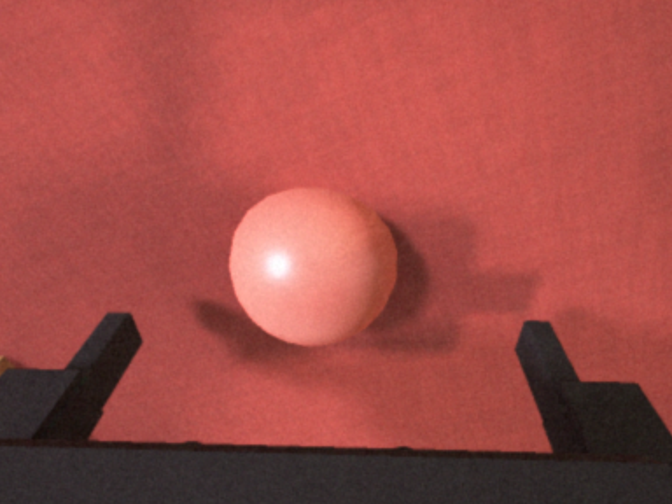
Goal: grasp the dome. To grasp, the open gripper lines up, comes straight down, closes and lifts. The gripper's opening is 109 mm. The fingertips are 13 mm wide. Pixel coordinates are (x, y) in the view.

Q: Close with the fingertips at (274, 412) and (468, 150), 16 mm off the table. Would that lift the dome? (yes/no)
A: no
